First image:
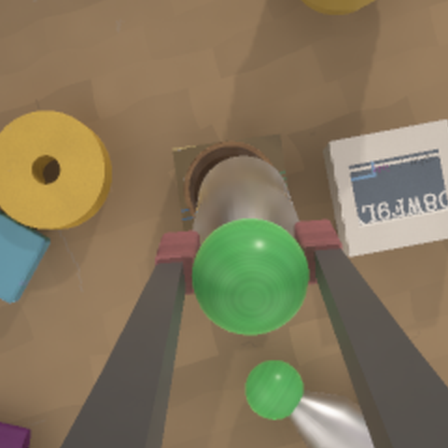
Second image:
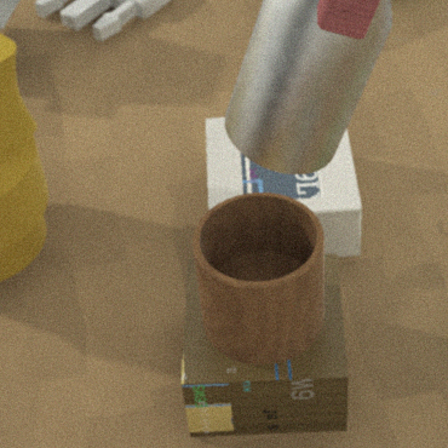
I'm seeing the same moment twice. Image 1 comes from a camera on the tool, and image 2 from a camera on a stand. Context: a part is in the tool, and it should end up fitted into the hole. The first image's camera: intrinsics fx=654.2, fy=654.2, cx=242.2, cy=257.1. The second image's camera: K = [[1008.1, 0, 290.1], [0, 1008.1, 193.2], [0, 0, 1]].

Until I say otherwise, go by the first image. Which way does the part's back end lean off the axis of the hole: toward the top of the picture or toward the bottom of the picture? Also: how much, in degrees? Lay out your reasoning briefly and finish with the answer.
Lower end at (243, 200)
50 mm back along its center line: (249, 270)
If it were straight, that would be at (240, 180)
The difference has a component of 89.6 px toward the bottom of the picture
At about 5.77 px/mm, that's 89.6 / 5.77 = 15.5 mm
Its back end leans asin(15.5 / 50) = 18° that way, so its lower end points toward the top of the picture
Answer: 18° down

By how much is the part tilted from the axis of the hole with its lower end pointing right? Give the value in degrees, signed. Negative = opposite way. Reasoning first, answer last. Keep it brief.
Lower end at (243, 200)
50 mm back along its center line: (249, 270)
If it were straight, that would be at (240, 180)
The difference has a component of 9.7 px right
At about 5.76 px/mm, that's 9.7 / 5.76 = 1.7 mm
Its back end leans asin(1.7 / 50) = 2° that way, so its lower end points left
Answer: -2

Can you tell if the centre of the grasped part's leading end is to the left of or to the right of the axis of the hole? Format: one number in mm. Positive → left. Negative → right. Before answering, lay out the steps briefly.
Lower end at (243, 200), hole at (231, 188)
Gap along the axis ≈ 25.0 mm
Pushed straight in, it lands at (244, 206)
Its miss has a component of 13.2 px right
Scale that way ≈ 3.5 px/mm
Offset = 13.2 / 3.5 = 3.8 mm
Answer: -3.8

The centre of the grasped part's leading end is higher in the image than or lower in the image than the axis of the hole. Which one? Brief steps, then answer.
Lower end at (243, 200), hole at (231, 188)
Gap along the axis ≈ 25.0 mm
Pushed straight in, it lands at (244, 206)
Its miss has a component of 17.3 px toward the bottom of the picture
Scale that way ≈ 3.5 px/mm
Offset = 17.3 / 3.5 = 4.9 mm
Answer: lower
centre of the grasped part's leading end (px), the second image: (280, 134)
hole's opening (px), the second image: (258, 236)
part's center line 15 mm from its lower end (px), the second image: (303, 75)
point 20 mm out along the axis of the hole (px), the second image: (253, 165)
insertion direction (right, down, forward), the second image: [0.03, 0.71, 0.70]
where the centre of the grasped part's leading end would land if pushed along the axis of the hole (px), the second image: (283, 225)

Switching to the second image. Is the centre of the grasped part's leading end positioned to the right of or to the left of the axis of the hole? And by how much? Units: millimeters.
5.5 mm right

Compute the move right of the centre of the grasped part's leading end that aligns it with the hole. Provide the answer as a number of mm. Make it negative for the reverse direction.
-5.5
